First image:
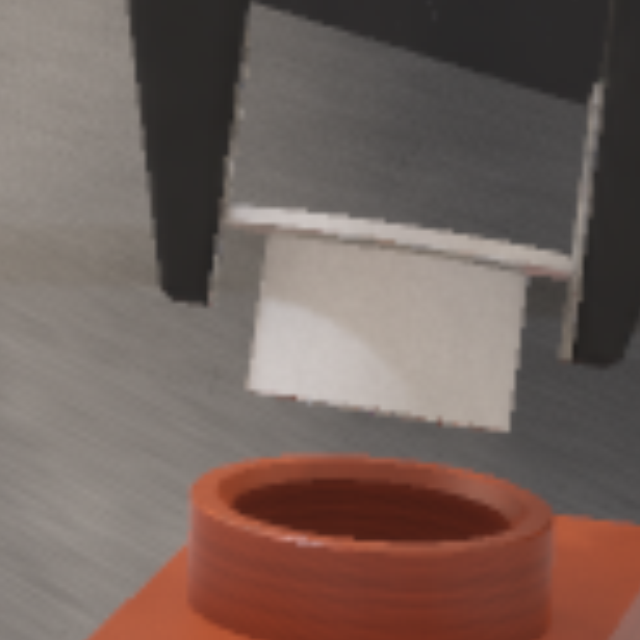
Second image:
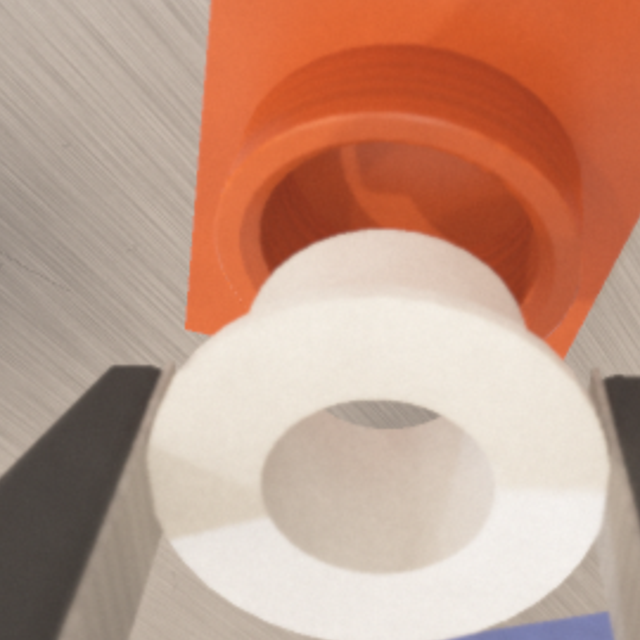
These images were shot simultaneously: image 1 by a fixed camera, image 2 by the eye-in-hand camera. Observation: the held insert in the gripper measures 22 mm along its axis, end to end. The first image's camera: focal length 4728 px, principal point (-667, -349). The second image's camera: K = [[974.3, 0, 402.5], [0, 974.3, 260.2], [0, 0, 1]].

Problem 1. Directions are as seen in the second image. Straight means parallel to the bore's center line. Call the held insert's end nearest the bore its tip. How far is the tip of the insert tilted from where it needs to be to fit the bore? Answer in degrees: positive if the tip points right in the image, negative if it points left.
-4°
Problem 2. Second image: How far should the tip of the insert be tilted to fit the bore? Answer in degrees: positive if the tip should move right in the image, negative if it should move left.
+4°
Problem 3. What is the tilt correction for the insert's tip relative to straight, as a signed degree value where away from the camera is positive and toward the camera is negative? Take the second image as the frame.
-15°
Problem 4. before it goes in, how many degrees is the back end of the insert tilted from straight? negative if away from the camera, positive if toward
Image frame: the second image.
+15°
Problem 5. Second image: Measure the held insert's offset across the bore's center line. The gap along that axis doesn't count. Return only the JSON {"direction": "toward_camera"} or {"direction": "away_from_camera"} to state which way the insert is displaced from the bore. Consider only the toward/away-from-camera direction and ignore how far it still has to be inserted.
{"direction": "away_from_camera"}
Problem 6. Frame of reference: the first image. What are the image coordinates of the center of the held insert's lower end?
(376, 411)
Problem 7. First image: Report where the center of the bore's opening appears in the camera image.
(370, 500)
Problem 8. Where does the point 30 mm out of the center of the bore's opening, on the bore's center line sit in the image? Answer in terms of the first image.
(379, 267)
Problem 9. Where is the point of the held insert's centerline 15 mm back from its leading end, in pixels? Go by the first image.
(392, 293)
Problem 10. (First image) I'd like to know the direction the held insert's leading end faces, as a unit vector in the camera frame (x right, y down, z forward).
[-0.16, 0.98, -0.14]
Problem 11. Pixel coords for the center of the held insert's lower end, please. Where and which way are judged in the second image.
(385, 353)
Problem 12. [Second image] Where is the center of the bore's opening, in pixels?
(395, 265)
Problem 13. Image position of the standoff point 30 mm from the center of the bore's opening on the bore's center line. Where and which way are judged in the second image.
(359, 475)
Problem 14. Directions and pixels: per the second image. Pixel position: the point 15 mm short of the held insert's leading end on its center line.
(380, 439)
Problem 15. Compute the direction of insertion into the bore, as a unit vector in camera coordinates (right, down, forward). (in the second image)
[0.11, -0.70, 0.71]
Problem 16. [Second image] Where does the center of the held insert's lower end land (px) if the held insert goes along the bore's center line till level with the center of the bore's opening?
(398, 278)
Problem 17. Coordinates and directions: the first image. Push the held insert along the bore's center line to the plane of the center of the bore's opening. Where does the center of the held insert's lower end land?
(373, 505)
